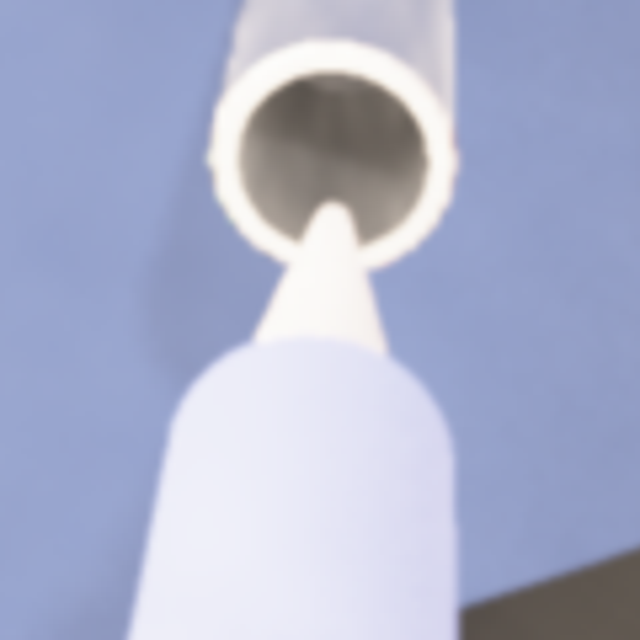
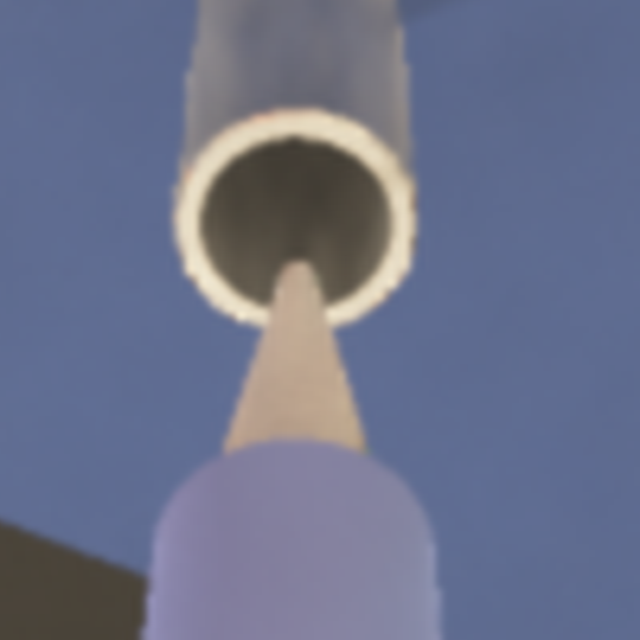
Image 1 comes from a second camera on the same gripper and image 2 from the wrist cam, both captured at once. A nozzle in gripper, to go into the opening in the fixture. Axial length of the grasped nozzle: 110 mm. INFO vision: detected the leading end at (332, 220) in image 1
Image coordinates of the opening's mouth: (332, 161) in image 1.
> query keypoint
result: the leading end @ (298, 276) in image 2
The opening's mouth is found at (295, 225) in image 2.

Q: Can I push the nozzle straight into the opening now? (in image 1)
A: Yes. It's lined up and straight, so slide it straight in.
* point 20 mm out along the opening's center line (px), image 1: (322, 267)
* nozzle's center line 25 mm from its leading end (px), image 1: (318, 372)
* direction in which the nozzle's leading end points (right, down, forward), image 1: [0.11, -0.26, 0.96]
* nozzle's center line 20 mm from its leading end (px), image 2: (296, 415)
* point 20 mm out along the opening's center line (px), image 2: (293, 351)
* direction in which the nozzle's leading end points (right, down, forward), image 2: [0.06, -0.38, 0.92]
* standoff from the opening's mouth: 10.0 mm
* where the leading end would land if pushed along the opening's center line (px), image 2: (298, 217)
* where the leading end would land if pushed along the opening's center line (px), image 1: (337, 169)
